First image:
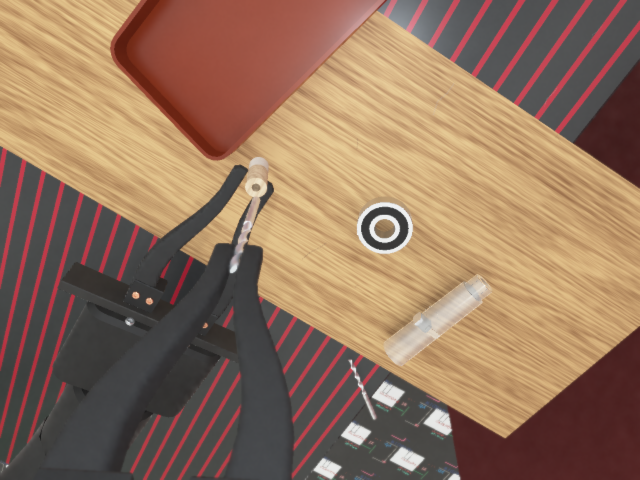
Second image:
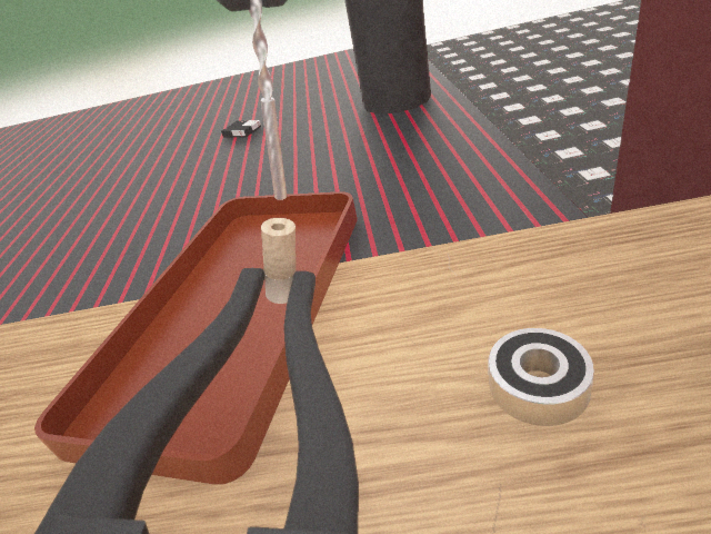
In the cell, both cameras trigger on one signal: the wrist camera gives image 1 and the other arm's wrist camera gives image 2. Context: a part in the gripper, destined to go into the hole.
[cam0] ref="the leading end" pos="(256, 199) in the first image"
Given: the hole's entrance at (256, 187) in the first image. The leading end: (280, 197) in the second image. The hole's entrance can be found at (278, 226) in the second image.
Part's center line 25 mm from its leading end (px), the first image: (249, 221)
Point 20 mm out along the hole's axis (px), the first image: (253, 206)
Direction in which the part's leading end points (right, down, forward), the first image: [-0.01, -0.45, 0.89]
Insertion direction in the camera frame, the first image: [-0.07, -0.53, 0.85]
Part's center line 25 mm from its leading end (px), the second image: (269, 111)
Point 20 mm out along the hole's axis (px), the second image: (275, 166)
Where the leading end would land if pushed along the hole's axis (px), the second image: (282, 227)
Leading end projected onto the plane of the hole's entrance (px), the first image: (257, 189)
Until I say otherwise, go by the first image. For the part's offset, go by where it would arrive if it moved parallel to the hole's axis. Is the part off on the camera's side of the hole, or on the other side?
the other side
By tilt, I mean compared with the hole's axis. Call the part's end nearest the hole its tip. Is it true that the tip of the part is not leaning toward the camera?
Yes
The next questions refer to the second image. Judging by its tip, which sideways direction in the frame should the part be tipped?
Left
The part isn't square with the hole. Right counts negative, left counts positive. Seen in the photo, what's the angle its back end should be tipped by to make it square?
-5.1°
